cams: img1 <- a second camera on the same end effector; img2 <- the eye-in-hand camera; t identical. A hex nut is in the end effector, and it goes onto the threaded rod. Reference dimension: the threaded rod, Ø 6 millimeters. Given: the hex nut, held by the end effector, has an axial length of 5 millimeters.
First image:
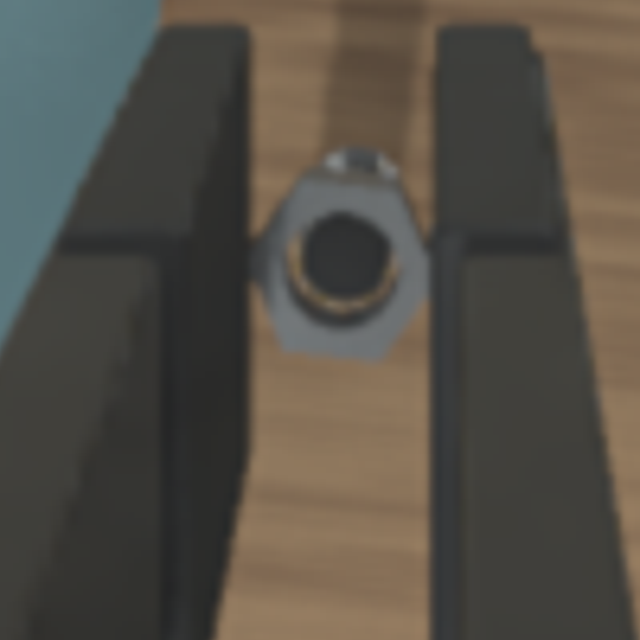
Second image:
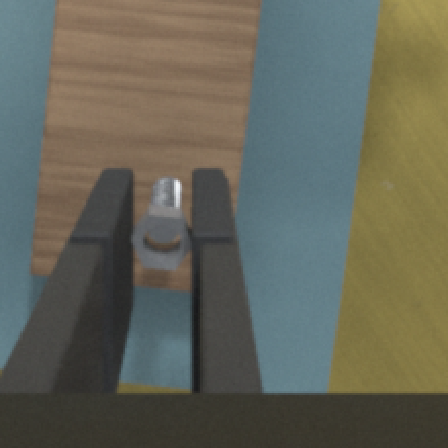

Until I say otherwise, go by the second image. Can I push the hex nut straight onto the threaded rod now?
Yes. It's lined up and straight, so slide it straight on.

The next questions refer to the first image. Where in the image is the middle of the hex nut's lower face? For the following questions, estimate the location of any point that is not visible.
(344, 251)

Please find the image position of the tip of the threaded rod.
(344, 256)

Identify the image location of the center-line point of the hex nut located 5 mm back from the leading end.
(341, 270)

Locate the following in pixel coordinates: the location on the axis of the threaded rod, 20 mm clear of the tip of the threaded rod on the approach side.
(329, 339)

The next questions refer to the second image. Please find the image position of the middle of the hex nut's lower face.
(163, 231)

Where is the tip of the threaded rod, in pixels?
(163, 229)

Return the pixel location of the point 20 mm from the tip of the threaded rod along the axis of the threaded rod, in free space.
(158, 278)

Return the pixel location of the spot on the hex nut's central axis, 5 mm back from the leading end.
(162, 242)

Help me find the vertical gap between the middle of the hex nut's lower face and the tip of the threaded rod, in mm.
0 mm

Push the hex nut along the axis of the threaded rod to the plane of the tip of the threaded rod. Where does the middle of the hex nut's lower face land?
(163, 231)

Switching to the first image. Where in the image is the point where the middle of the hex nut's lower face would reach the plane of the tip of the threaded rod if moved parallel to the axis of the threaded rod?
(344, 251)
